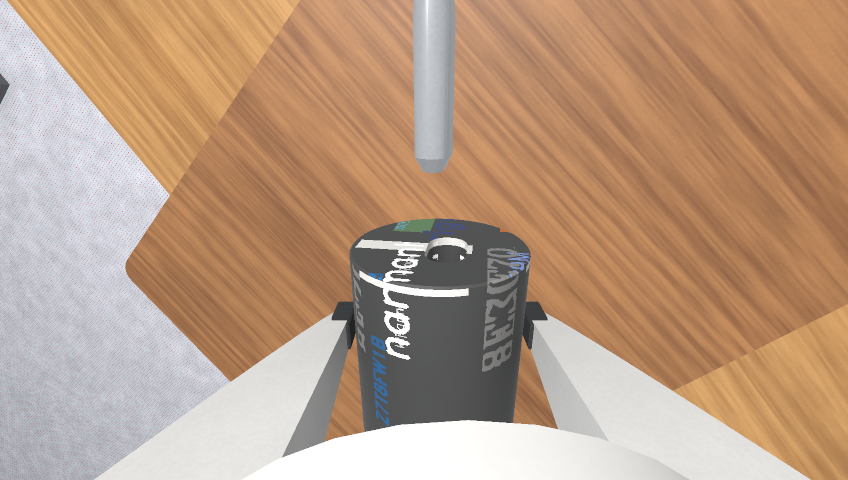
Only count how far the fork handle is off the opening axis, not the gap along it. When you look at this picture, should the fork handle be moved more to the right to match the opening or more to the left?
right
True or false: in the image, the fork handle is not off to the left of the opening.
False
